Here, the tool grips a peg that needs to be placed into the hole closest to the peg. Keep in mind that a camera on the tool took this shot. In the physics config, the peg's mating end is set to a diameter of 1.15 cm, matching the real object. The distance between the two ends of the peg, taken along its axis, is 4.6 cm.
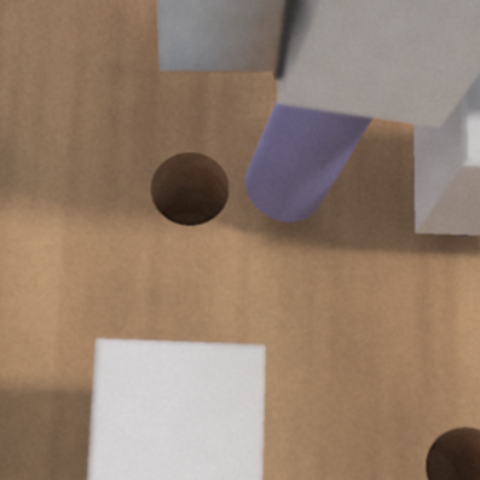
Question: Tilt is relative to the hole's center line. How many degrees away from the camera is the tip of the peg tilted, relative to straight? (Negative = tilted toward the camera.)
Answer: -9°
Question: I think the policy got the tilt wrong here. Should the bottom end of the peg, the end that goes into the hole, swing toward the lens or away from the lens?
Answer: away
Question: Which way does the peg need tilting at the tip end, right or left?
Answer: Right
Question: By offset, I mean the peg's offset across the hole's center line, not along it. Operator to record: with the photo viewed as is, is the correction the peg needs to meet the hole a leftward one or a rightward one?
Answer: Leftward
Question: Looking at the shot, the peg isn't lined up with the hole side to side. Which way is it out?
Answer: Right
